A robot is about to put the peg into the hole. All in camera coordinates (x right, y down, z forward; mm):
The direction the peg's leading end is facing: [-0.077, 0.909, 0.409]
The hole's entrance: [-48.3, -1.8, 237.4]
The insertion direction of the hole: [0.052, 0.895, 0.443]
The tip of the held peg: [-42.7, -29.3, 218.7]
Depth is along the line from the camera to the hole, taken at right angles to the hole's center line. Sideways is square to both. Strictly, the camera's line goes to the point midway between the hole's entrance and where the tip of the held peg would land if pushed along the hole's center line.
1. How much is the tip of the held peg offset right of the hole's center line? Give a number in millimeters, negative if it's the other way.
6.0
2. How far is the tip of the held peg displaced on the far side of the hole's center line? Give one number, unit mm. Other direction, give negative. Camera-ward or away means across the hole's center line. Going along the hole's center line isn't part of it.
-6.0
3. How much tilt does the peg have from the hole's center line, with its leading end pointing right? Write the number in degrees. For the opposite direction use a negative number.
-8
